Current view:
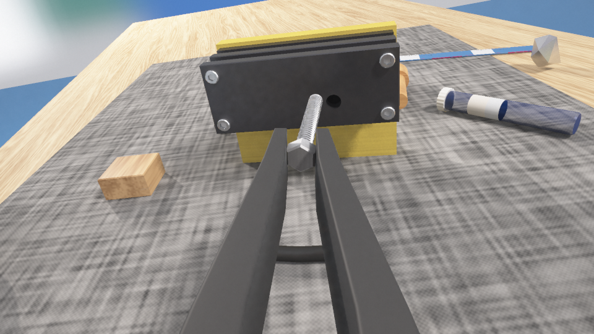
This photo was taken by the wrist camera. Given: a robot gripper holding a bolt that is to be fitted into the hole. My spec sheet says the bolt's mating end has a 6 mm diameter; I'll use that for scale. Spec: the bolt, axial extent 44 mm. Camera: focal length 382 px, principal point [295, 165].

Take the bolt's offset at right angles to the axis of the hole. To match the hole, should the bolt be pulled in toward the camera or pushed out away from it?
Pushed out
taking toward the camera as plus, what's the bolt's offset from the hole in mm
+8.3 mm
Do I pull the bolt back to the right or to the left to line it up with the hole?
right
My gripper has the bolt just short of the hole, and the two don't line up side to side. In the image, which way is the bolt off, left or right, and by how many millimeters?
Left, 7.9 mm
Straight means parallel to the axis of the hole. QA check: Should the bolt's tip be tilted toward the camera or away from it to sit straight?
The tip should be tilted 4° away from the camera.
